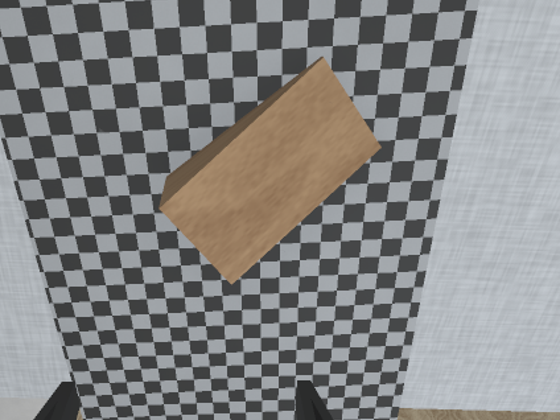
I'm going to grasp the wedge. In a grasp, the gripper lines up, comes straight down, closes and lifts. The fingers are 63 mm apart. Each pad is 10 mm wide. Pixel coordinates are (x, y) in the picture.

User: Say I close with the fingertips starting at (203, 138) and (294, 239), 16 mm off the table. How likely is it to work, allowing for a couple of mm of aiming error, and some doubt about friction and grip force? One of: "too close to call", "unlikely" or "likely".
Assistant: likely
